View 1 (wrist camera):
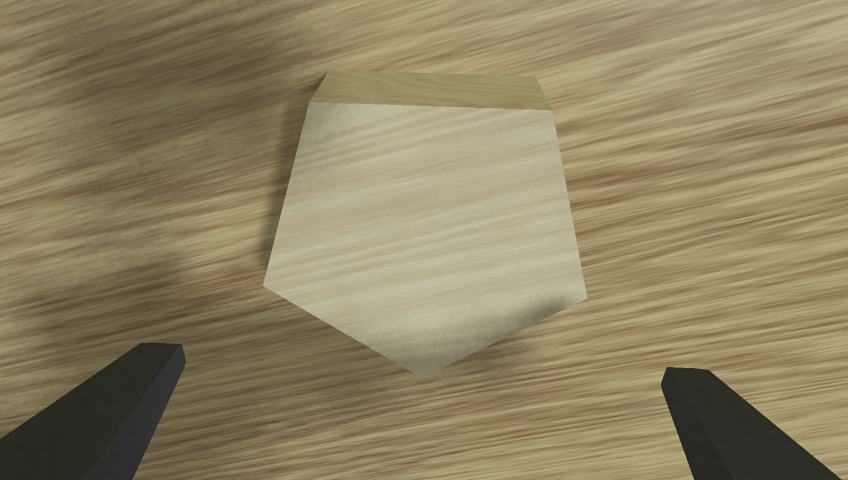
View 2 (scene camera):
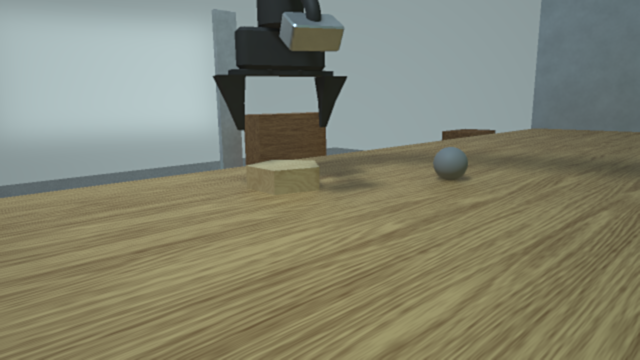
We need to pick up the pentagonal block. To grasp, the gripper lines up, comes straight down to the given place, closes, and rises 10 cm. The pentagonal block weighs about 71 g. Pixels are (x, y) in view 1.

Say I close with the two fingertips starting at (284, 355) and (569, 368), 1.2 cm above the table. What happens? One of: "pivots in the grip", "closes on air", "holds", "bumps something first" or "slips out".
closes on air
